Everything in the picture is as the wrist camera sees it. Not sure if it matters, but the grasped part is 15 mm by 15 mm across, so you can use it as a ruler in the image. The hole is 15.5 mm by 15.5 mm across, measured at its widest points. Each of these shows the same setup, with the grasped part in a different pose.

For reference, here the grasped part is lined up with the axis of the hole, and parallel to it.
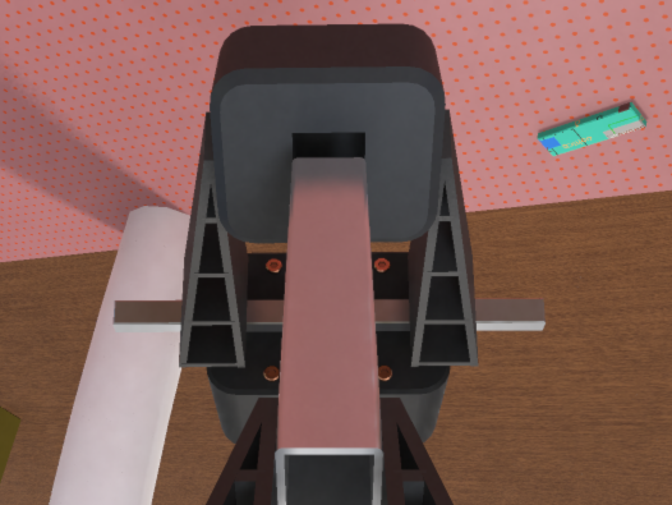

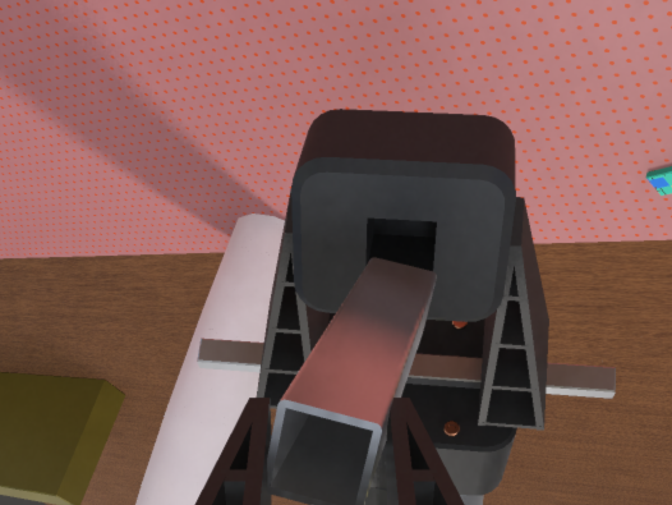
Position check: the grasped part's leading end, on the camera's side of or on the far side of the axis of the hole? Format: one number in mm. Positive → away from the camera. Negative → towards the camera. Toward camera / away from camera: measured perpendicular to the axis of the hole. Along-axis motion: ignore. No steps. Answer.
3.2
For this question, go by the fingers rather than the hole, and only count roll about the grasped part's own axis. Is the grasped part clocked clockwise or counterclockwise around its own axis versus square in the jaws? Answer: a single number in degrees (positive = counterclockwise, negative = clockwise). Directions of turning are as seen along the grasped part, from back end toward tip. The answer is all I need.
-12
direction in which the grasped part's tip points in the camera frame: [0.20, -0.39, 0.90]

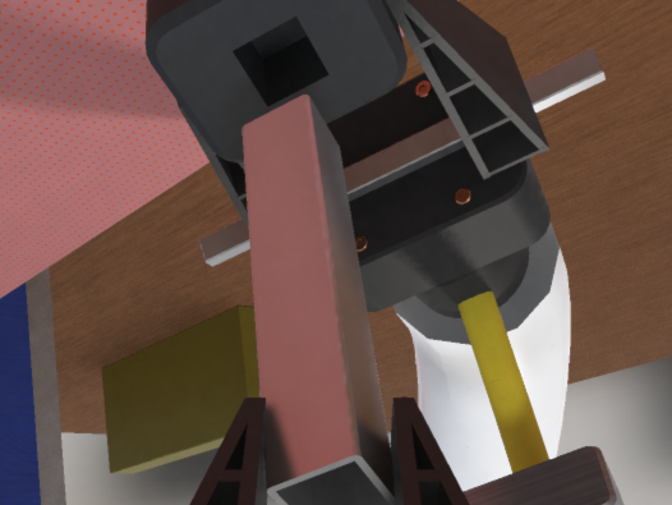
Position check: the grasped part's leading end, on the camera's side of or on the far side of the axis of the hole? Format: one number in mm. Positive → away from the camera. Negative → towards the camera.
0.0
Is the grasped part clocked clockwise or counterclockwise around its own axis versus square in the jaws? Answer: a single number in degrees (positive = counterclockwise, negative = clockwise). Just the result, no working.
27
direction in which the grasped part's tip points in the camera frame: [-0.07, -0.77, 0.63]

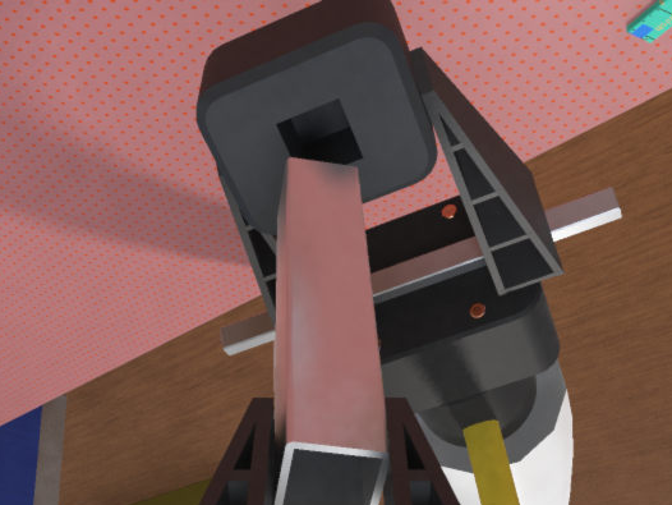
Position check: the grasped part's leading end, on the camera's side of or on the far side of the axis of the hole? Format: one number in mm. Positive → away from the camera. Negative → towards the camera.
-1.6
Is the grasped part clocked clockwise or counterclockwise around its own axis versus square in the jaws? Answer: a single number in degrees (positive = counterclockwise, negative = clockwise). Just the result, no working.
-10
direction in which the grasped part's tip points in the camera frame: [-0.01, -0.65, 0.76]

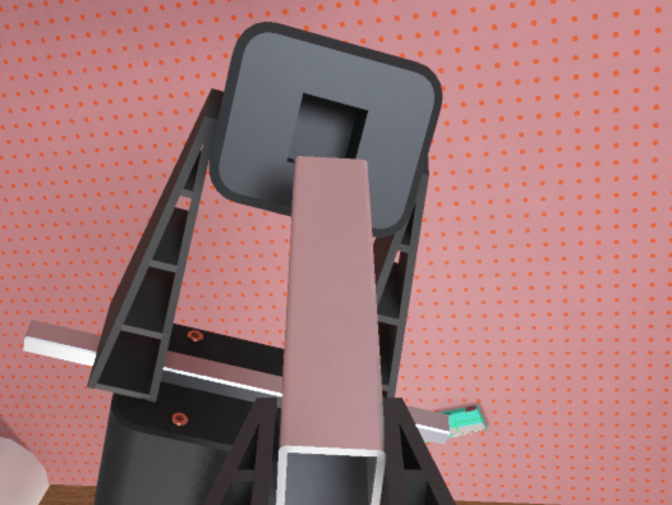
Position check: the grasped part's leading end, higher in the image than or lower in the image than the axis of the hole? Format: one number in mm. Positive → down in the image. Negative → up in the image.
9.8
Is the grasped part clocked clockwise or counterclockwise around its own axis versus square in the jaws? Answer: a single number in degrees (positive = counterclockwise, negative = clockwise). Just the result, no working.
-4
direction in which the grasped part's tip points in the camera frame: [0.02, -0.66, 0.75]

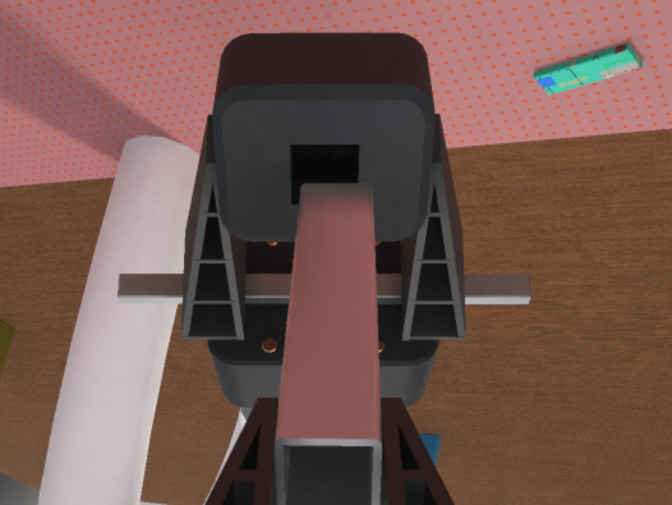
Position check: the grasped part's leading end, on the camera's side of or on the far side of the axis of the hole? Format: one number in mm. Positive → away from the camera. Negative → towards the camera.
-3.5
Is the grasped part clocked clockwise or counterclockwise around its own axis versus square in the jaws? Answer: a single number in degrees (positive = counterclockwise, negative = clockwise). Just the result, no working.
0
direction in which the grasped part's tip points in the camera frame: [0.04, -0.60, 0.80]

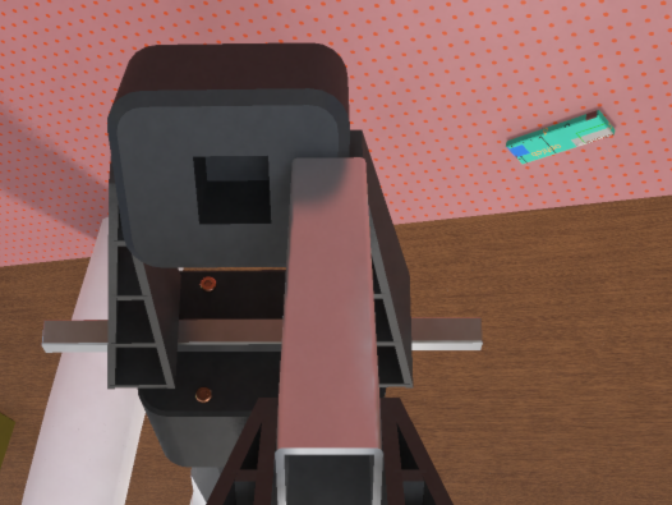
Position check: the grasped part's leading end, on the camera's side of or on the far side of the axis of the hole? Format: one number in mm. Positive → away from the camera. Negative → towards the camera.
-2.3
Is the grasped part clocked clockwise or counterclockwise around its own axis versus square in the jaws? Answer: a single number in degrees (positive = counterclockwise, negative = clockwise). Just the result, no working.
0
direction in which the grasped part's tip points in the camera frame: [0.02, -0.66, 0.75]

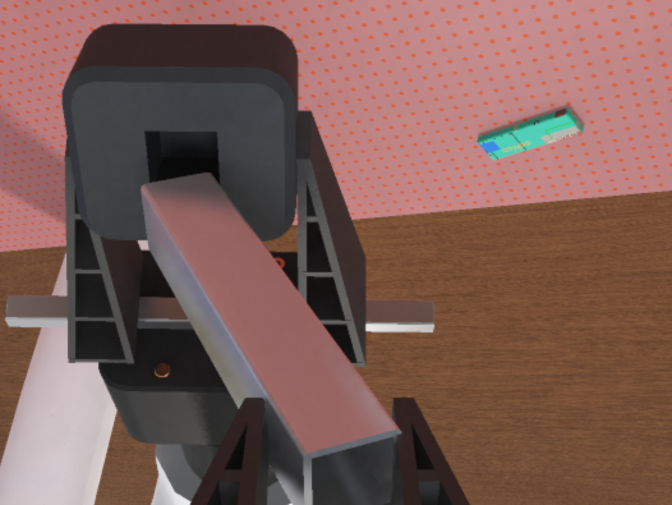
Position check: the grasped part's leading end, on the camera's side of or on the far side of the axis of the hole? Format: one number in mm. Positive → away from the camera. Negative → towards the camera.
1.2
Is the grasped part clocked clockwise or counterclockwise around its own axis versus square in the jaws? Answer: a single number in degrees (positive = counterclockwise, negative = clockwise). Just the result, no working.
0
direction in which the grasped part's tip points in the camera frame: [-0.36, -0.60, 0.72]
